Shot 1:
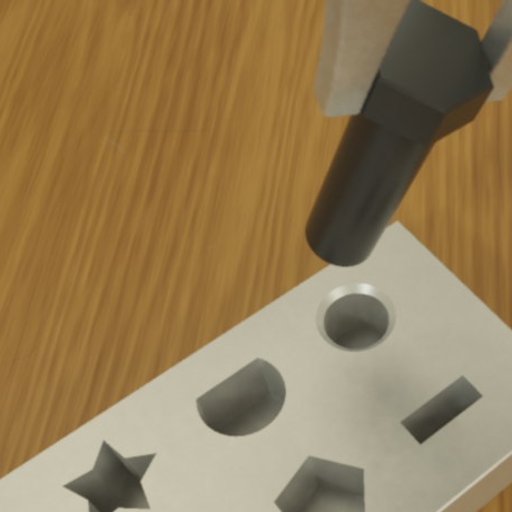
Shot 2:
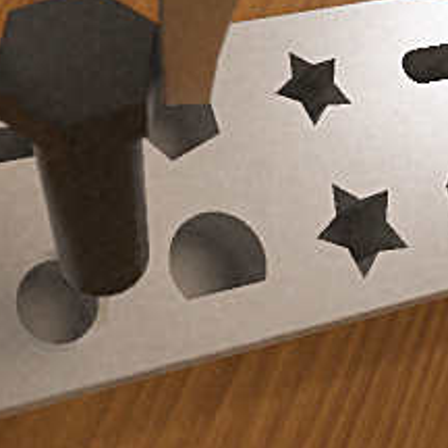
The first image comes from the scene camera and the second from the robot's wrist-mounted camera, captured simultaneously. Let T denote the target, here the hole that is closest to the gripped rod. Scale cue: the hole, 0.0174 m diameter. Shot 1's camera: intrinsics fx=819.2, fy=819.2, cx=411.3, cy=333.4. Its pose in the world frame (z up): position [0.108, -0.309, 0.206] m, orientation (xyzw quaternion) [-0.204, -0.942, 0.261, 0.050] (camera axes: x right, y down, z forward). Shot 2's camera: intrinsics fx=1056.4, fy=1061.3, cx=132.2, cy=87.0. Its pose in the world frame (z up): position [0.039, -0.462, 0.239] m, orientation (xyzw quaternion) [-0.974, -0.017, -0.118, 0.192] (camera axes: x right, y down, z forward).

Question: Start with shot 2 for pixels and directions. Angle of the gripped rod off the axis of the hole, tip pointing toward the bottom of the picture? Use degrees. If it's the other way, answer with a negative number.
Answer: 13

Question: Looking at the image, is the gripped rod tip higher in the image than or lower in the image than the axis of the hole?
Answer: higher
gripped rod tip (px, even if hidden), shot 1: [338, 239]
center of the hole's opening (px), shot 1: [355, 316]
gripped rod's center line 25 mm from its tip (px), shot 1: [369, 176]
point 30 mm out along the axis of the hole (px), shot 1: [346, 247]
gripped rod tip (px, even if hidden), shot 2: [104, 259]
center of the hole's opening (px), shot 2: [59, 299]
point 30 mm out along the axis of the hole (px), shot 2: [88, 267]
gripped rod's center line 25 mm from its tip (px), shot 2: [94, 188]
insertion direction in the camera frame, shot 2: [-0.24, 0.37, 0.90]
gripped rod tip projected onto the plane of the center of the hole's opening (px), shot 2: [68, 297]
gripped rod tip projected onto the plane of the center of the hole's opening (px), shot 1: [350, 321]

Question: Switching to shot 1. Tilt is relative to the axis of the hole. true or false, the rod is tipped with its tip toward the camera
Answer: false

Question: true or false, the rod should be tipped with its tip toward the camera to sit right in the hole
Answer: true

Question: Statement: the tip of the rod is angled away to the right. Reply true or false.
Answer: false

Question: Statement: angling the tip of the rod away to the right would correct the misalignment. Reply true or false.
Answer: true
